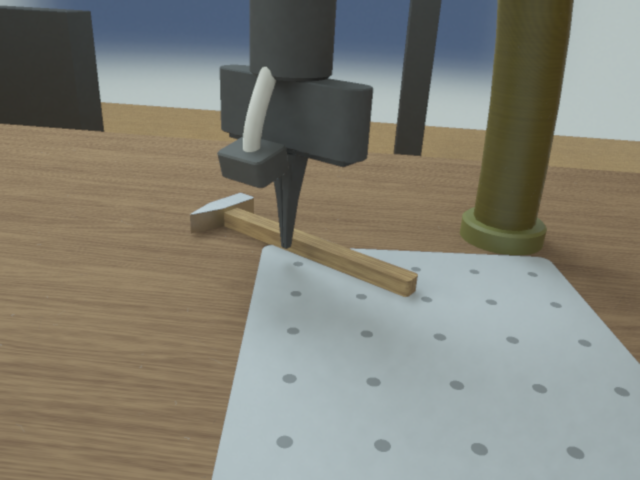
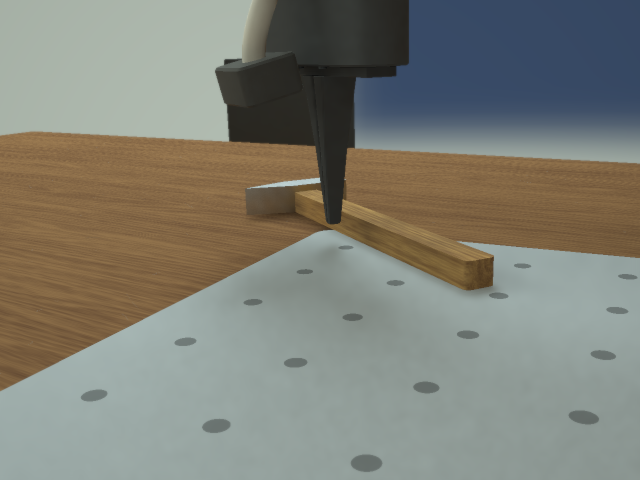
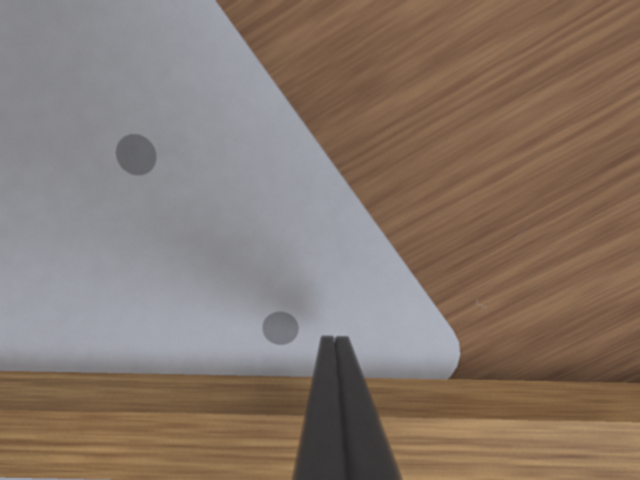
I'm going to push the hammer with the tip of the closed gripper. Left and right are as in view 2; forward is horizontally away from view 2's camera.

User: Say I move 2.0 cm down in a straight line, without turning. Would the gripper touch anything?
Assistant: Yes.
